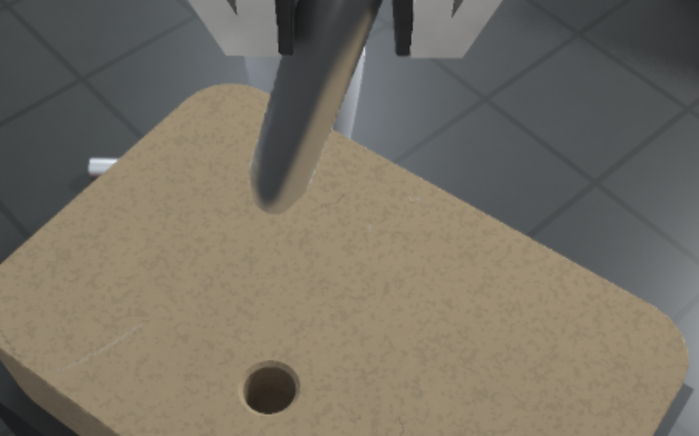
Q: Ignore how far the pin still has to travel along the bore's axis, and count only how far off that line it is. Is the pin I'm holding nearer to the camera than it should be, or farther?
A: It's farther than it should be.
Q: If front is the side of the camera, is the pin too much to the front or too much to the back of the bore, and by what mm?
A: Too much to the back, 2 mm.
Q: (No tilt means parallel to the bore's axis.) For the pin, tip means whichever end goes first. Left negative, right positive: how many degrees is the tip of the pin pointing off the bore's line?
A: -16.1°
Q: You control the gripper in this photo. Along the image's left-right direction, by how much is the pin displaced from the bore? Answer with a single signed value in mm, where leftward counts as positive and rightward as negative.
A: -4 mm
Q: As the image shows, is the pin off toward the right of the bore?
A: Yes
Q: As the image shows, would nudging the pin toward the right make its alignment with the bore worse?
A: Yes
